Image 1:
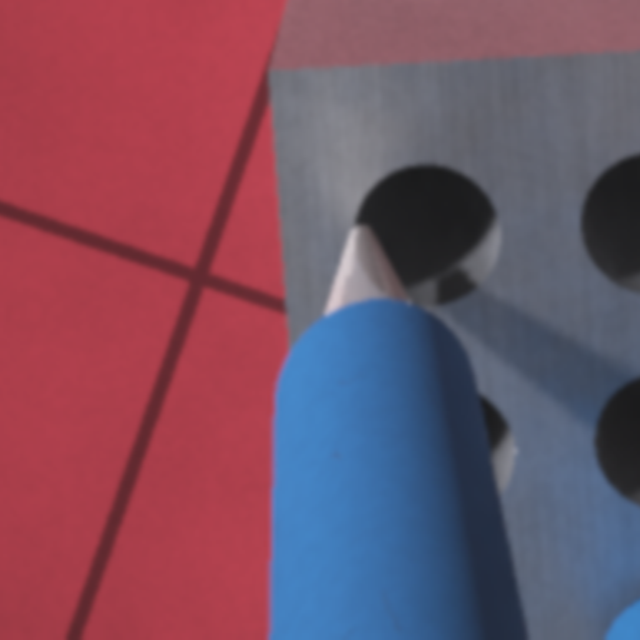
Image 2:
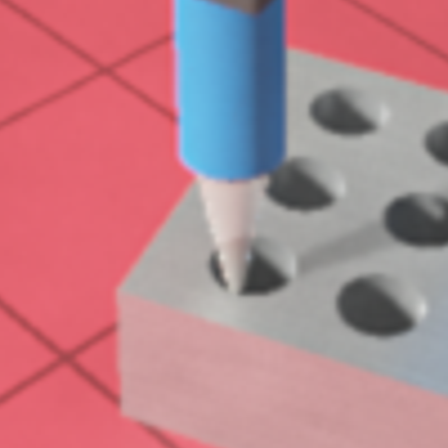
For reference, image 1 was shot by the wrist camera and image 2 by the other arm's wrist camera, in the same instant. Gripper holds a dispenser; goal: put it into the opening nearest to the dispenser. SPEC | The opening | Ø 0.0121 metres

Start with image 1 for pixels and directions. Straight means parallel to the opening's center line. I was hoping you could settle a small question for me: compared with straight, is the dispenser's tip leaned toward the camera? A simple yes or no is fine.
No

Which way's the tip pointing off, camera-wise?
Away from the camera.

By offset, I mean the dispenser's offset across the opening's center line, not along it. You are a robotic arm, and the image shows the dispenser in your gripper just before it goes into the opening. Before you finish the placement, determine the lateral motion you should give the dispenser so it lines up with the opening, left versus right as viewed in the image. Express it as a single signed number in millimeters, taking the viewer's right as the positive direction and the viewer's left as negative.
+5.3 mm

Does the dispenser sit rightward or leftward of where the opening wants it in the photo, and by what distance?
Leftward, 5.3 mm

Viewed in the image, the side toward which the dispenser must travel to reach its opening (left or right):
Right

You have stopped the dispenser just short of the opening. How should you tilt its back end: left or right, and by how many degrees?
Left, 5.9°

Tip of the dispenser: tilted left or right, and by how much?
Left by 5.9°

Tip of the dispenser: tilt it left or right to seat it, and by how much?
Right by 5.9°
